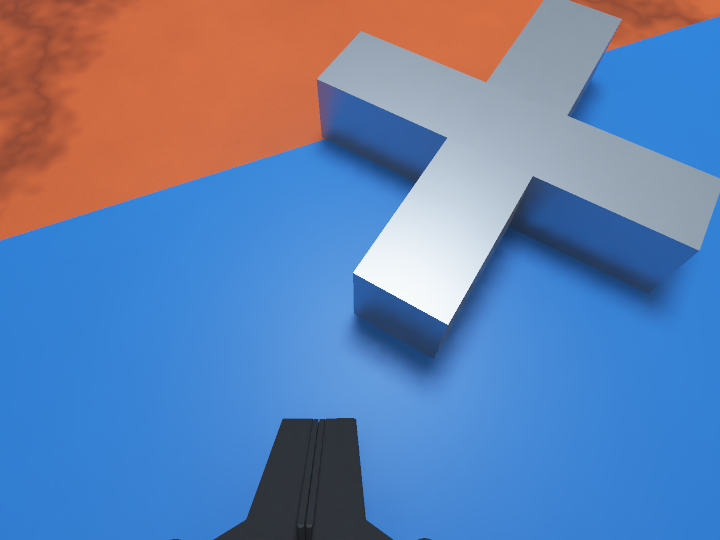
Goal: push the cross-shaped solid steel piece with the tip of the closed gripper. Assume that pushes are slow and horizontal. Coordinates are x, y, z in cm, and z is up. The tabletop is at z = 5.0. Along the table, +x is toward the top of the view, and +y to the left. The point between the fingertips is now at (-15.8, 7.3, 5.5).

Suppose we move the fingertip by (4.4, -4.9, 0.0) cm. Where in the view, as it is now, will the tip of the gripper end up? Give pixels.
(487, 285)

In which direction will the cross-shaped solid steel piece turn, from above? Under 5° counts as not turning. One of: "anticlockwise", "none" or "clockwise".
anticlockwise

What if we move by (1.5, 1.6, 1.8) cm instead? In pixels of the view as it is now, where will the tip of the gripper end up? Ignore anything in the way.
(251, 358)
